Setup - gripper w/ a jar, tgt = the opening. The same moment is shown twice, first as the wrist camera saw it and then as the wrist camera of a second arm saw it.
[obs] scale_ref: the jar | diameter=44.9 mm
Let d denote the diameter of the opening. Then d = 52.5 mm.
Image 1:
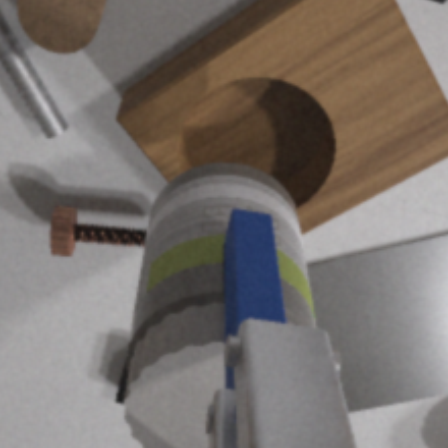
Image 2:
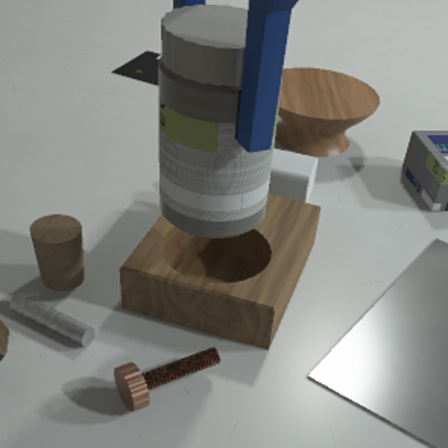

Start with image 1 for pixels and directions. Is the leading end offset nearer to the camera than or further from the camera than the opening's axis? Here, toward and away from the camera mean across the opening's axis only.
Further

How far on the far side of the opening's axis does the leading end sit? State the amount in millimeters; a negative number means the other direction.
9

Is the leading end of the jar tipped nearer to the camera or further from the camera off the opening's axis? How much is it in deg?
0.0°

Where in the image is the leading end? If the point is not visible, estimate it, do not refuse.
x=223, y=224

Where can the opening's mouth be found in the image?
x=256, y=153

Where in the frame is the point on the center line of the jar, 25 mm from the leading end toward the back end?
x=223, y=275

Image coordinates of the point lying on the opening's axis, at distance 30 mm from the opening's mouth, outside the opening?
x=260, y=200

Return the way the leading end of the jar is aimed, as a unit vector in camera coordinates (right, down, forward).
[0.00, -0.58, 0.82]

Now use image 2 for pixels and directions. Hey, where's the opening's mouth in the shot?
x=216, y=248

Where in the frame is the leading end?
x=212, y=210

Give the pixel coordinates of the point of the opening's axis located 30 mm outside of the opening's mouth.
x=220, y=192

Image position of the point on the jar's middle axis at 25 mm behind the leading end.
x=215, y=155

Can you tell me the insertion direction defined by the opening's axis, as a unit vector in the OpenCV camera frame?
[-0.09, 0.70, 0.71]

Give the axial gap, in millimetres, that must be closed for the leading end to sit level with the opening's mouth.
29 mm

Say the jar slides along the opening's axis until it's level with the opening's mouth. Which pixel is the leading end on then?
x=209, y=265

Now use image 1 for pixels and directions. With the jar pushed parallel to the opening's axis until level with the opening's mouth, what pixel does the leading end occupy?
x=223, y=177
